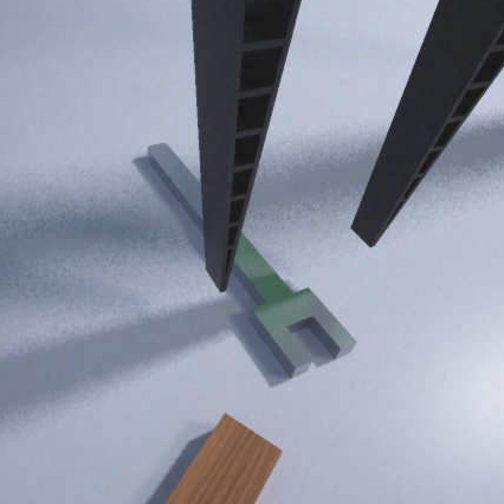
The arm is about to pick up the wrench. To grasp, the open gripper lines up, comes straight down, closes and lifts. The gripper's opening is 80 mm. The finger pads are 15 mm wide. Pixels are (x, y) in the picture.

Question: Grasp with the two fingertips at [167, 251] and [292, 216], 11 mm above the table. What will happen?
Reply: The fingers miss it, and close on air.
